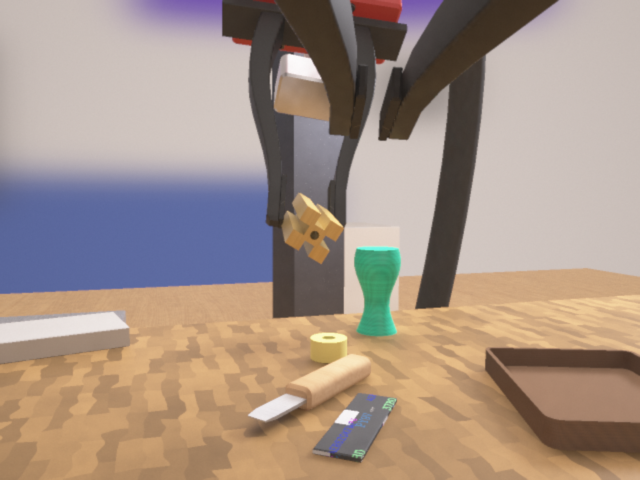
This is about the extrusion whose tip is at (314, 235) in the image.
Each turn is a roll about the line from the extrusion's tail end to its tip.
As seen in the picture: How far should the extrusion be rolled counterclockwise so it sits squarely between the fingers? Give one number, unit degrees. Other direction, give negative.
25.4

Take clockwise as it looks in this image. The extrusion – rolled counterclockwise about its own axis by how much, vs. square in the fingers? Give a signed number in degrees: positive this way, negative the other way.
-25.4
